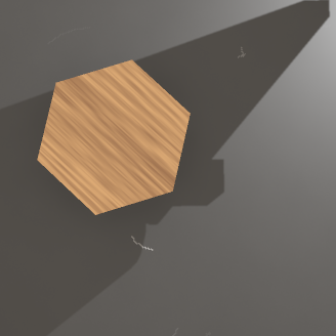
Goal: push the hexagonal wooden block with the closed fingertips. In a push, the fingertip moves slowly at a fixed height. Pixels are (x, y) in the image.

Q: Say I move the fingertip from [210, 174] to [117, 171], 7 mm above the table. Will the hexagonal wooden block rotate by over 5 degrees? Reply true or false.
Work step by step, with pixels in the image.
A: In the image, it goes mostly left.
The center of mass is at [114, 138].
The push's line passes below the center of mass.
Pushing left, below the center of mass, turns it clockwise.
Answer: true
